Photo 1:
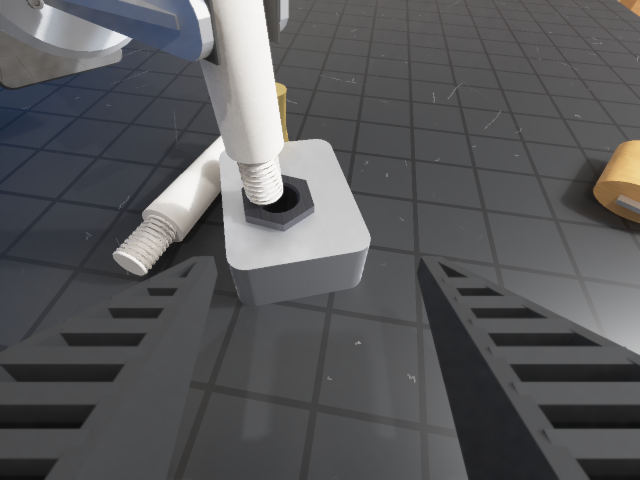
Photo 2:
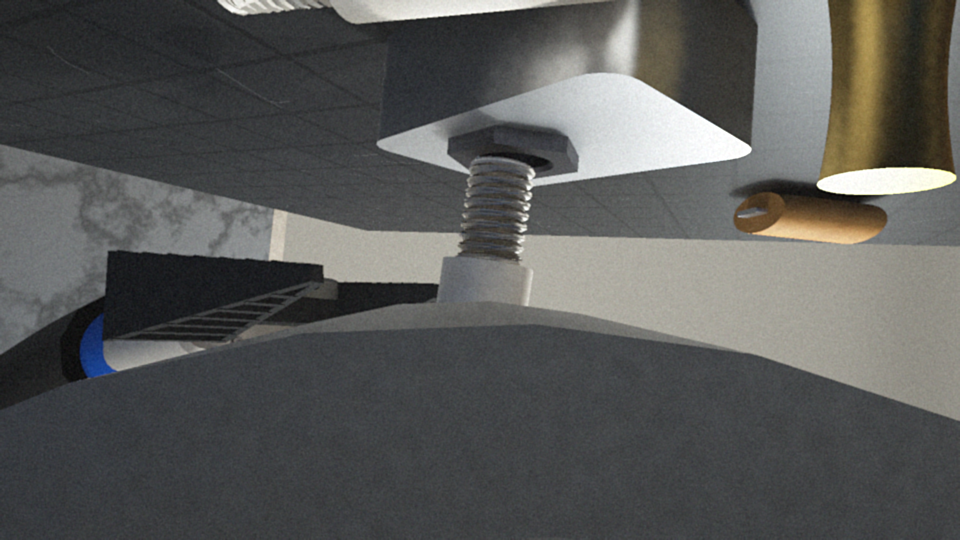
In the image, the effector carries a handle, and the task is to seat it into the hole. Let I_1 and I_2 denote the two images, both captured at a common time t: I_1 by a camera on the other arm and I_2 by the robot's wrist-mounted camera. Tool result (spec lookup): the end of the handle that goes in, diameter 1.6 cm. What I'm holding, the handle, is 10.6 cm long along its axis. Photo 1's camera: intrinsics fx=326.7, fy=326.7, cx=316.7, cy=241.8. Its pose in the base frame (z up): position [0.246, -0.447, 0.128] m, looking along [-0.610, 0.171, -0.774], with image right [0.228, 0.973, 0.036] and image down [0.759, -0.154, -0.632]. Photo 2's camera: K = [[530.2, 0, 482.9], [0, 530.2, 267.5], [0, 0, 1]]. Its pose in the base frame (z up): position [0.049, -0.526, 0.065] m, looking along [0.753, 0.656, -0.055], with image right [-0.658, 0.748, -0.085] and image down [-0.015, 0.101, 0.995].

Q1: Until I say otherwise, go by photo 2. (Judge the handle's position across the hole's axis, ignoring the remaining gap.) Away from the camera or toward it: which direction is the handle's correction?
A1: Away from the camera.
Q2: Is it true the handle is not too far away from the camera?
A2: Yes
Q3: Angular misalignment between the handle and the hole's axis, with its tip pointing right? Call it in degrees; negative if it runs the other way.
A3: 4
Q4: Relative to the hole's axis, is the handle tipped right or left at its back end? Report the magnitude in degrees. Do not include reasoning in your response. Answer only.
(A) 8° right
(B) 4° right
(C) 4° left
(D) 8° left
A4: C
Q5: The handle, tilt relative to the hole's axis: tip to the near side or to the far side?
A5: far side
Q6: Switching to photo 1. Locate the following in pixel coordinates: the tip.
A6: (264, 192)
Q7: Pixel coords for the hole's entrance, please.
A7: (277, 196)
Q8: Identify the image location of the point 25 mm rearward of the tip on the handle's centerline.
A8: (253, 141)
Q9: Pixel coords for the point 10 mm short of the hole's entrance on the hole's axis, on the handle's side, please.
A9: (275, 178)
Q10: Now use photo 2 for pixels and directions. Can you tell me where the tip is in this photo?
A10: (502, 166)
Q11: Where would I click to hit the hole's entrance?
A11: (514, 163)
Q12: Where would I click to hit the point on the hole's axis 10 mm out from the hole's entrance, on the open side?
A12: (510, 203)
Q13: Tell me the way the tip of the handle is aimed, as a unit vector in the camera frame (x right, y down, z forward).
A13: [0.15, -0.98, 0.09]
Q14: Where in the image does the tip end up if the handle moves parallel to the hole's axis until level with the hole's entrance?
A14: (503, 158)
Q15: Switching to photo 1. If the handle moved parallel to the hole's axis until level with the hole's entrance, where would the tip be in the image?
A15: (265, 196)
